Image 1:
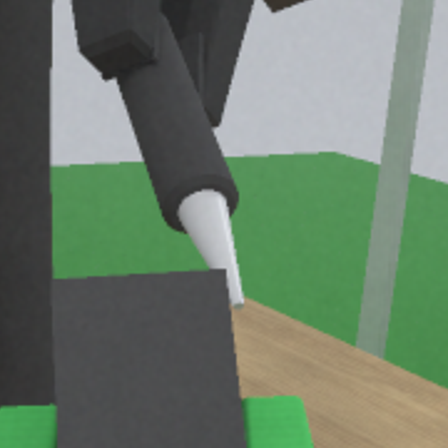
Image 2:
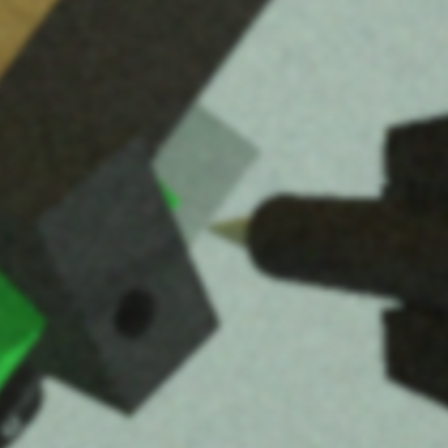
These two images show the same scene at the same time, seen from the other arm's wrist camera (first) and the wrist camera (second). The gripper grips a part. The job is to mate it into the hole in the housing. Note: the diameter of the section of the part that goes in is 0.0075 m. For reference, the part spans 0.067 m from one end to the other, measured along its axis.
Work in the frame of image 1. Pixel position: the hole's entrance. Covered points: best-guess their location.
(119, 320)

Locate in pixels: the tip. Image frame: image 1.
(239, 306)

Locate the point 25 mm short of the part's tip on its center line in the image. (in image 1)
(193, 186)

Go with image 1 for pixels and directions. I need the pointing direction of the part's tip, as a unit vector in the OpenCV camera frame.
[0.27, 0.72, -0.64]

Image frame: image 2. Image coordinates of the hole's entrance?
(134, 313)

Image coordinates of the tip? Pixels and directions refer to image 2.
(211, 228)

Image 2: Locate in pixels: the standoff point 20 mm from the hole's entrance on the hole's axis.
(232, 352)

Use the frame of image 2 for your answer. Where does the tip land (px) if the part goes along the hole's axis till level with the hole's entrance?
(200, 225)

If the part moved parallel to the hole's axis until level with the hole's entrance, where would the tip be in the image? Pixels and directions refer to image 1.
(240, 322)

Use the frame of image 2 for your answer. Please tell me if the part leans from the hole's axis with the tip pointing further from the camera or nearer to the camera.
Further

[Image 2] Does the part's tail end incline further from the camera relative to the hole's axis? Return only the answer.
No

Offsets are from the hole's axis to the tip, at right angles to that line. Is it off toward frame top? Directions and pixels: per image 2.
Yes

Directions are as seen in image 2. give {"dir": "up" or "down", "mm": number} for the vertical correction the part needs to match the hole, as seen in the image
{"dir": "down", "mm": 15}

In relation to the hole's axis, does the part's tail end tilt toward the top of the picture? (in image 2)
Yes

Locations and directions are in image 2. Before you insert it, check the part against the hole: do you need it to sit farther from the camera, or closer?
Closer

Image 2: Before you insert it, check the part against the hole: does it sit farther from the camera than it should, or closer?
Farther

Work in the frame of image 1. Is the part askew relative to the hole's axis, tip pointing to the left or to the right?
Right

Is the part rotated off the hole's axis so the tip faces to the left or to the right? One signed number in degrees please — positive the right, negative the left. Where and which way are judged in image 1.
10
